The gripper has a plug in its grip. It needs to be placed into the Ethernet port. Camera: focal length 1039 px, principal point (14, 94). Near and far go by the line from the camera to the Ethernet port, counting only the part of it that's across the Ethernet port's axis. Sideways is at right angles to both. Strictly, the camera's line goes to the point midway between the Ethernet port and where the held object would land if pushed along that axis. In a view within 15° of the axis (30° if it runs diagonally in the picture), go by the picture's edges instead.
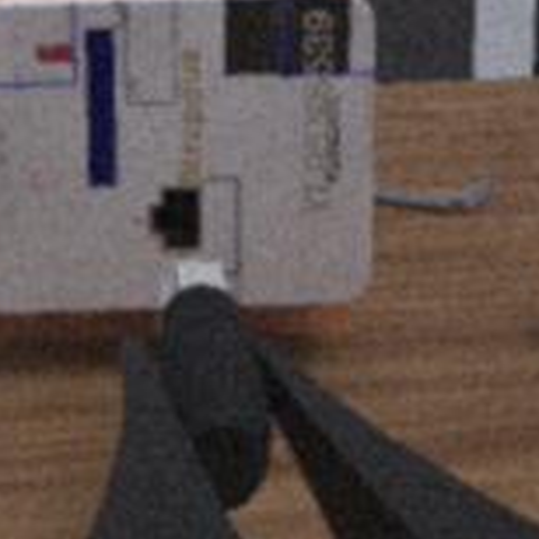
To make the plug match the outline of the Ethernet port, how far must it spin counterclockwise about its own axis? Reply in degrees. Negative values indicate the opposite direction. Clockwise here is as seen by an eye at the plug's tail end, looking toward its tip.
3
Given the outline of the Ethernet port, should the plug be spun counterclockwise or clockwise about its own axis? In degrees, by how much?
counterclockwise, 3°
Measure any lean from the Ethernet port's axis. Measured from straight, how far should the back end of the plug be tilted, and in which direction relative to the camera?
2°, away from the camera
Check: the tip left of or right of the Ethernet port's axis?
left
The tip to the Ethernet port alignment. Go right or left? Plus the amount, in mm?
right, 3.4 mm
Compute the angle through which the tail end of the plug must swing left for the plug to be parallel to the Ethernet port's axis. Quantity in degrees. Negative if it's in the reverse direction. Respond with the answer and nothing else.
-5
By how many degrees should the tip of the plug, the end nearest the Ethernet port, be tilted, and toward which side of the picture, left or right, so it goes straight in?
5° to the left
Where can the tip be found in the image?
(196, 297)
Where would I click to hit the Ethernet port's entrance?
(181, 219)
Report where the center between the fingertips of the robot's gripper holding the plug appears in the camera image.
(194, 352)
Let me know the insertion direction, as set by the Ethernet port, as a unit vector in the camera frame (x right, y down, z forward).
[0.03, -0.14, 0.99]
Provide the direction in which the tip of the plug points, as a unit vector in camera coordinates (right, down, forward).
[0.12, -0.14, 0.98]
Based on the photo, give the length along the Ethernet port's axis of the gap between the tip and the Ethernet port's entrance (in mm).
43.2 mm
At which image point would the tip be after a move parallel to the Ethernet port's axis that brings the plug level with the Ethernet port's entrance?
(163, 222)
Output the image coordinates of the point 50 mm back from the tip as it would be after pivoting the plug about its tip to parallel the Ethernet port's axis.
(266, 458)
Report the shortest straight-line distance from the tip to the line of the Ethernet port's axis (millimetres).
3.5 mm
